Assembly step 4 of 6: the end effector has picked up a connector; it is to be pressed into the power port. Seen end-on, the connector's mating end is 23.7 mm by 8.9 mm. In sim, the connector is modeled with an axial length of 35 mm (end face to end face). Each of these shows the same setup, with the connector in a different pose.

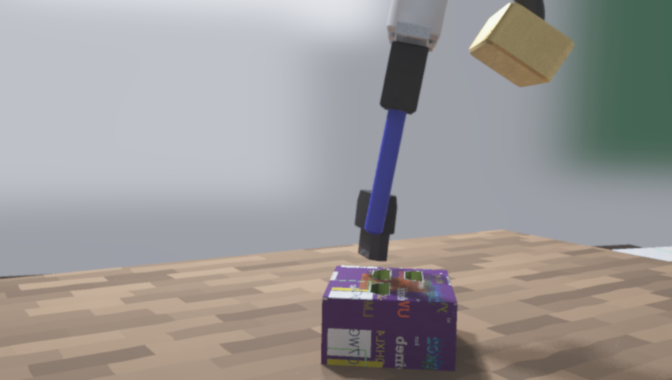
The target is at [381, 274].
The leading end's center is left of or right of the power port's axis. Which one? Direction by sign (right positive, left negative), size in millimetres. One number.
-6.3

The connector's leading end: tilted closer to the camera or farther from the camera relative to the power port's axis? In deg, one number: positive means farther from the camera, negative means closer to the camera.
-1.1

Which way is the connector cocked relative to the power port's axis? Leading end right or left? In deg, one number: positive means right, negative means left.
-5.0
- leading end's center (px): [370, 256]
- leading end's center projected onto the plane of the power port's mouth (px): [370, 274]
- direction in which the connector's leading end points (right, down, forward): [-0.11, 0.99, 0.08]
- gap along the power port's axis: 9.9 mm

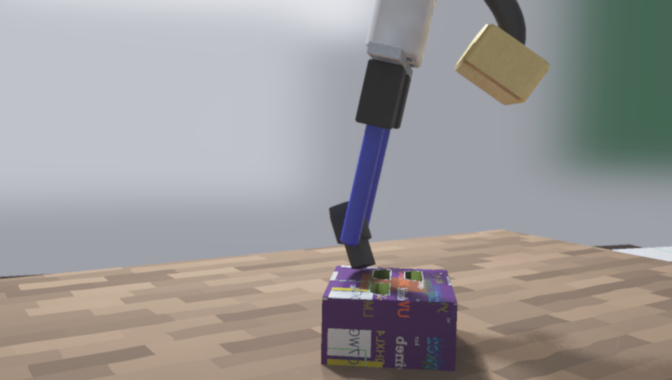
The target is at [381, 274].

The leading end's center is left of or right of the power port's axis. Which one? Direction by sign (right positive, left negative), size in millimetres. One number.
-10.2

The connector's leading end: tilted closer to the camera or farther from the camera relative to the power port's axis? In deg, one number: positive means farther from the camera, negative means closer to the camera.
-16.9

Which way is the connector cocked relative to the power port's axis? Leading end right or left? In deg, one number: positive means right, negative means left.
18.8
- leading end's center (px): [363, 266]
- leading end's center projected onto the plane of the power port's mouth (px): [363, 273]
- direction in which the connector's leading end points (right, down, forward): [0.29, 0.94, -0.21]
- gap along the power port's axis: 3.7 mm

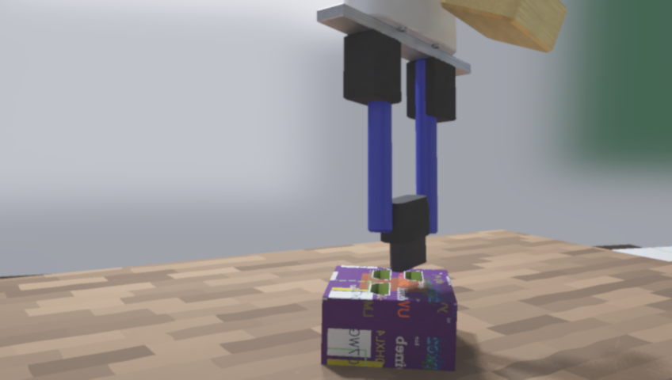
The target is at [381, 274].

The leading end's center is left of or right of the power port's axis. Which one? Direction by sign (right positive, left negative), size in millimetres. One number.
13.0

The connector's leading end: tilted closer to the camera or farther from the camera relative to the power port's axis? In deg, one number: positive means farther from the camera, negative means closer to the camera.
3.0

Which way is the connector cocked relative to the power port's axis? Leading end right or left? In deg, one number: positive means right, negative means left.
3.5
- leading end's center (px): [406, 266]
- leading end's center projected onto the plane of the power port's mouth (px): [406, 285]
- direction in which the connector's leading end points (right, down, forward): [0.04, 0.99, 0.14]
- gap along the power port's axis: 9.7 mm

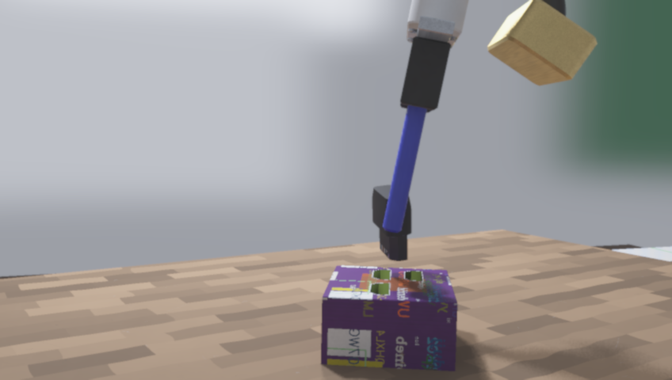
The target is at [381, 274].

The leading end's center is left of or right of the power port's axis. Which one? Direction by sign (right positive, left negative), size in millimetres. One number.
5.5

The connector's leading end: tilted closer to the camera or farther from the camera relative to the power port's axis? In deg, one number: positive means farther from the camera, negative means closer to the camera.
11.0

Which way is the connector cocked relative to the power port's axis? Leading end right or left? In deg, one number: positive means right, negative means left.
2.9
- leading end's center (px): [392, 253]
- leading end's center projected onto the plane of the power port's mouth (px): [391, 274]
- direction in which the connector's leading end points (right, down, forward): [0.04, 0.96, 0.27]
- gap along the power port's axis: 11.7 mm

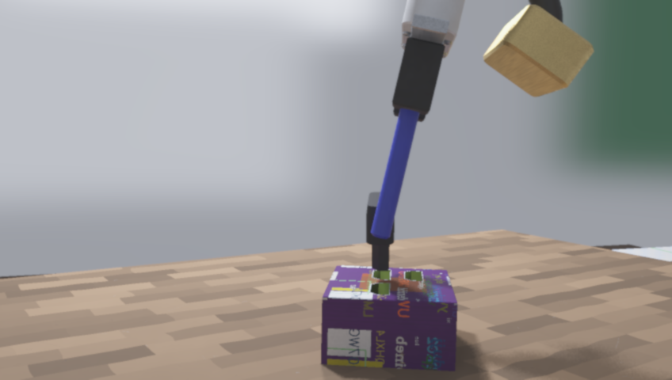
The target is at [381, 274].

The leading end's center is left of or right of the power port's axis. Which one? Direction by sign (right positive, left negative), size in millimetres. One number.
-0.7

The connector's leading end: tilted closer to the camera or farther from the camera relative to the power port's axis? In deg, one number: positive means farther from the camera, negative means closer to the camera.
10.1

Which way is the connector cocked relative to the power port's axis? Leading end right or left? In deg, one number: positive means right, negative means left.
1.6
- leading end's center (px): [380, 262]
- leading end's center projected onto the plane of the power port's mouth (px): [380, 278]
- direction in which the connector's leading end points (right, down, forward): [0.02, 0.97, 0.26]
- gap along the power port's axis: 8.8 mm

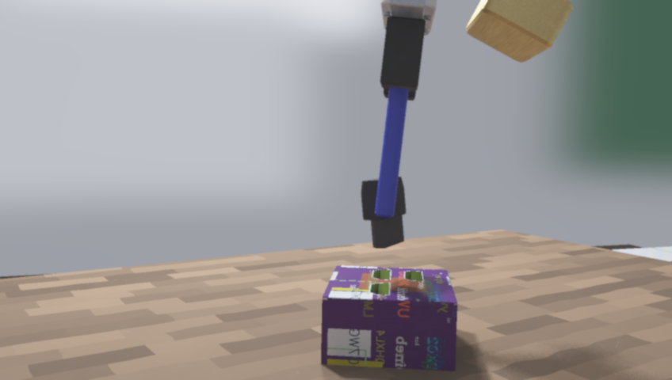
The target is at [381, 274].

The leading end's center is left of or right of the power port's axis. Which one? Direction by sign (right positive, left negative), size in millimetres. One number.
2.7

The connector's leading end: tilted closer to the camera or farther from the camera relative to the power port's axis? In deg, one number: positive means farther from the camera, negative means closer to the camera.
-2.5

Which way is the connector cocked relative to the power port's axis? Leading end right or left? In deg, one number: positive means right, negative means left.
6.3
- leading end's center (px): [387, 245]
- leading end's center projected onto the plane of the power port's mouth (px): [386, 279]
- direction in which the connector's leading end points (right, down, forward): [0.08, 1.00, 0.04]
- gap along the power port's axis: 18.4 mm
